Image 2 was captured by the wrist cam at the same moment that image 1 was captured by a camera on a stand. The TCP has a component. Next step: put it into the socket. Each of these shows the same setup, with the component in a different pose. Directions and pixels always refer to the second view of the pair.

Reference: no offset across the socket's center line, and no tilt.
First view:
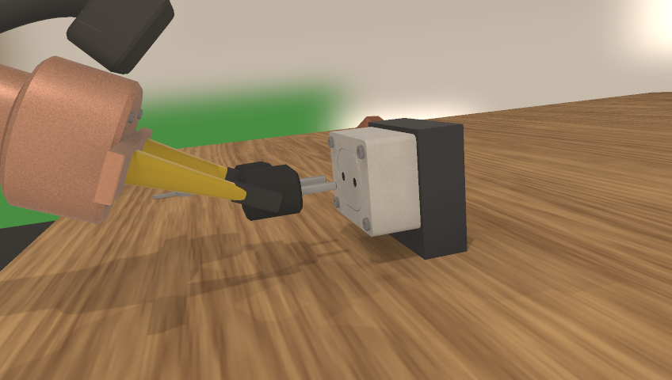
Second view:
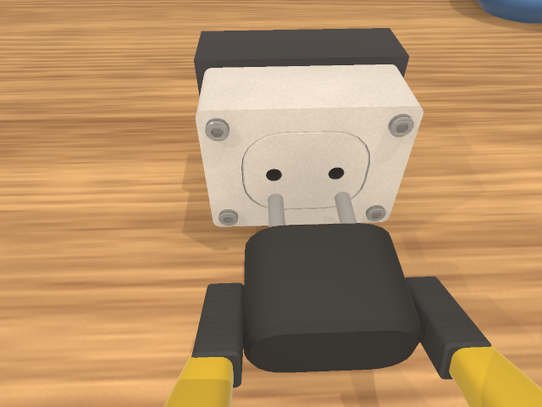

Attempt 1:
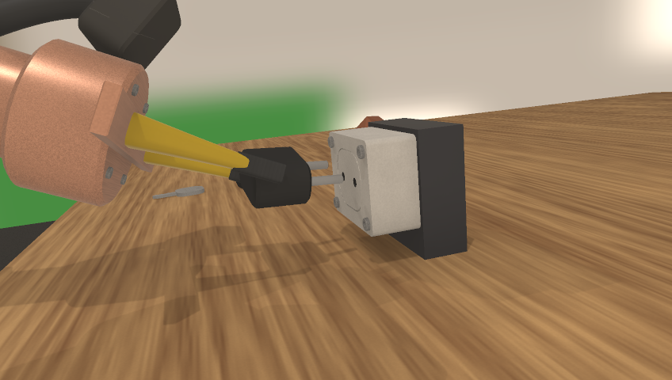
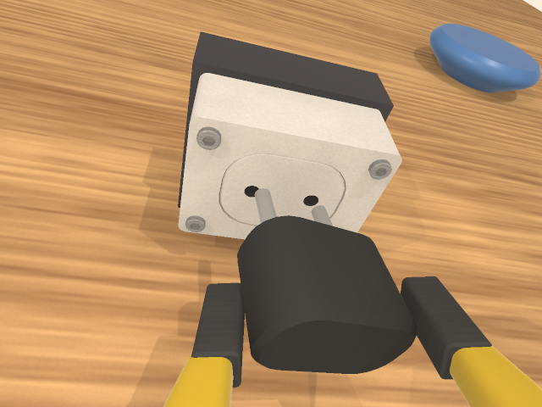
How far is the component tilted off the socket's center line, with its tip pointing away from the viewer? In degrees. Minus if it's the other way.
2
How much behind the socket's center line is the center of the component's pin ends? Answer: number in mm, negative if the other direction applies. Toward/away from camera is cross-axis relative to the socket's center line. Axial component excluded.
-5
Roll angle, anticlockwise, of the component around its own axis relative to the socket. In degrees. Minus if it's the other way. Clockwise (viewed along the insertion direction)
-14
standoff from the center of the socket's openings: 7 mm

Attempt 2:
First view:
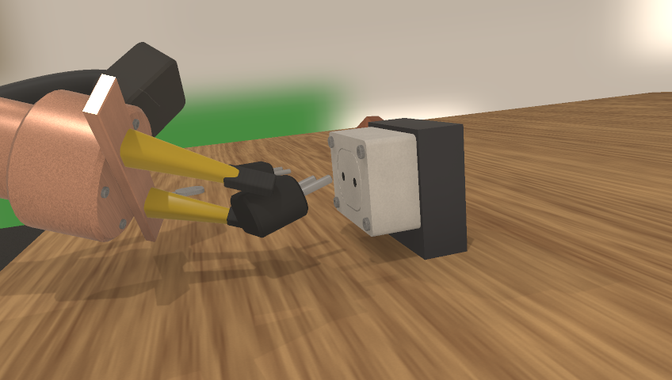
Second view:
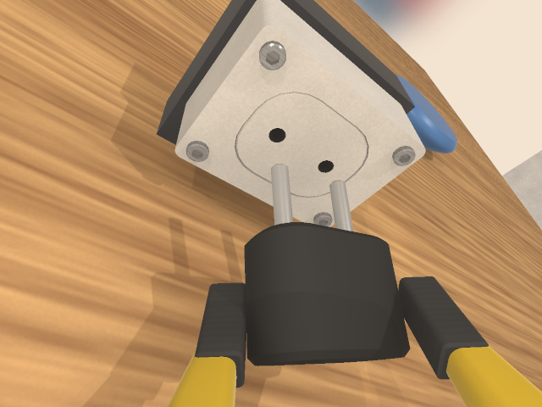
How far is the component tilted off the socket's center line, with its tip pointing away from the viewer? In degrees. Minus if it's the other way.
-19
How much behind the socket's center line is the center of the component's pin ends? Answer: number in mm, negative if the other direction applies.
-2
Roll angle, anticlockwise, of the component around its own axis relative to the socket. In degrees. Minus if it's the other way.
7
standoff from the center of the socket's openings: 14 mm

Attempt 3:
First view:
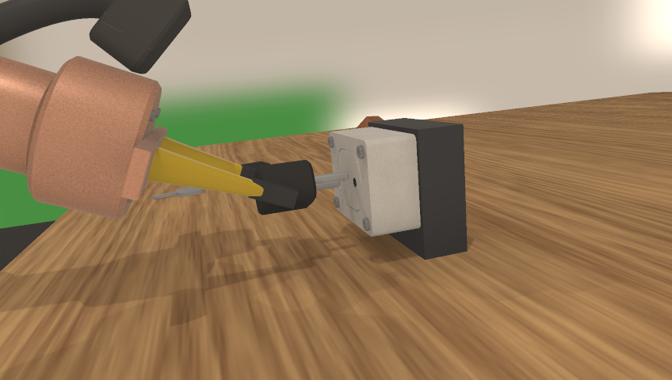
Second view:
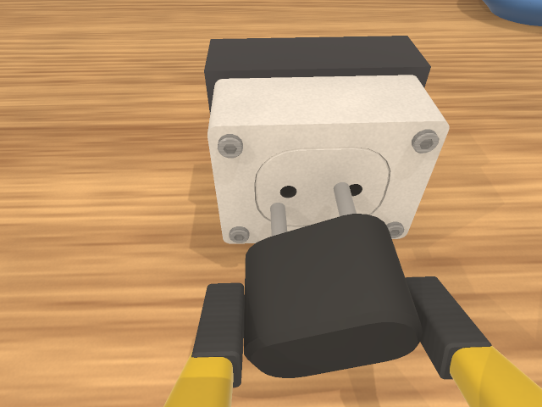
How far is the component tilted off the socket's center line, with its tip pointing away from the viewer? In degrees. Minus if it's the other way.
0
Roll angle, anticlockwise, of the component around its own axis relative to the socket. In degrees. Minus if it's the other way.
22
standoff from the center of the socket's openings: 2 mm

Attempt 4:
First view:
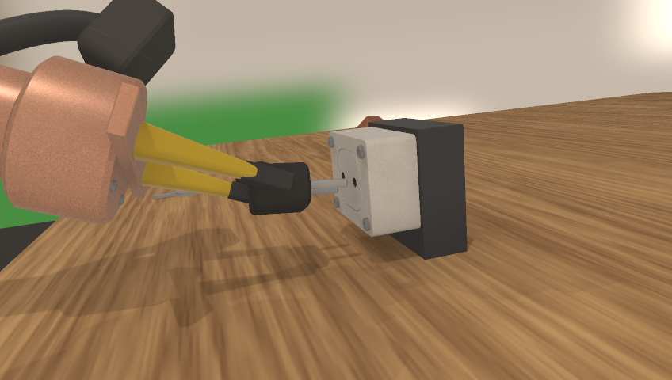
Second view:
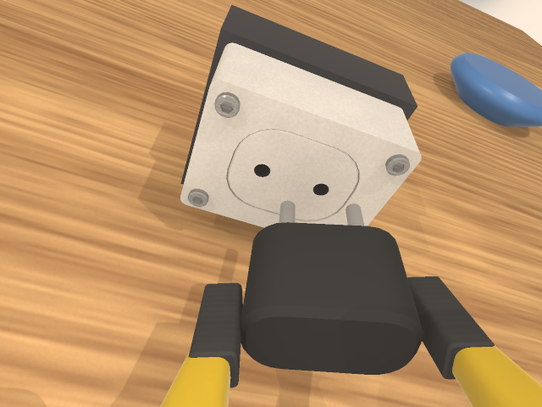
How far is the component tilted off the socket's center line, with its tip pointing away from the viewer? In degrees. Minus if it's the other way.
6
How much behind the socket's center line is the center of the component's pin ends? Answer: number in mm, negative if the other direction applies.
5
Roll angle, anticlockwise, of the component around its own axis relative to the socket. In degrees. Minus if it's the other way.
20
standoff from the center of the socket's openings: 7 mm

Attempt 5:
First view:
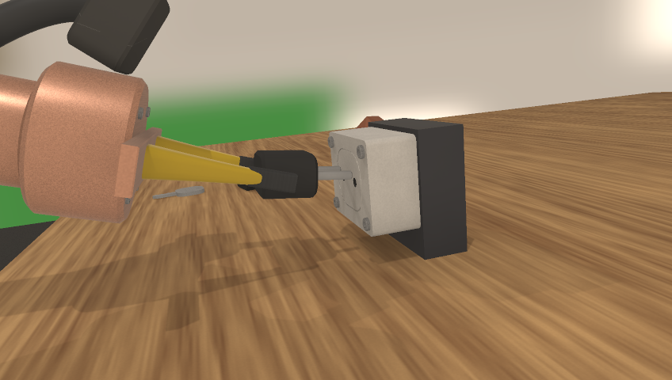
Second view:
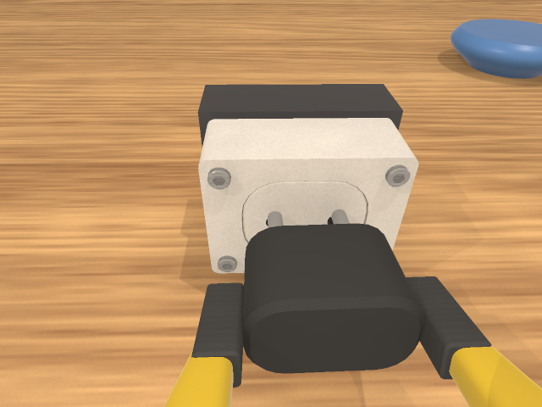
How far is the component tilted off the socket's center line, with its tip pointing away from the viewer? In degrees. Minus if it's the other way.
7
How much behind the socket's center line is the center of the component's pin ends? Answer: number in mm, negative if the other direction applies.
-4
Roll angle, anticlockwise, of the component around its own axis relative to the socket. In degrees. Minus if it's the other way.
1
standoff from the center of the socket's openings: 2 mm
